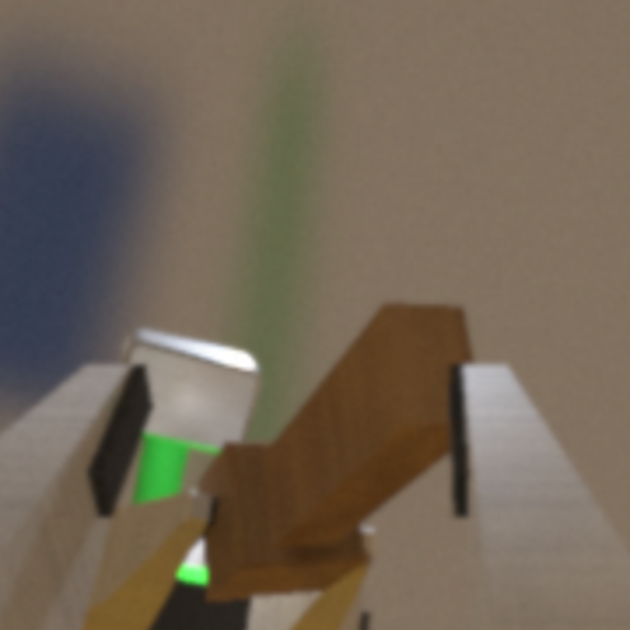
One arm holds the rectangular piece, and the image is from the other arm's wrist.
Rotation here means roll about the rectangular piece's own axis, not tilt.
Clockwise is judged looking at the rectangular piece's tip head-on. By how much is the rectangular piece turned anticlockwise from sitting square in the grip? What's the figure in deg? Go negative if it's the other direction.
+14.8

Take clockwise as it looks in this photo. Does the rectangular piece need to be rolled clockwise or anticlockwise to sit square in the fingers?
clockwise

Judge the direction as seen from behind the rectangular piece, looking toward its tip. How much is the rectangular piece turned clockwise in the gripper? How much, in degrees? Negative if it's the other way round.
+14.8

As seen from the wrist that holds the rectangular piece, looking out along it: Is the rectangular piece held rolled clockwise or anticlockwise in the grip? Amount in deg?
14.8 degrees clockwise
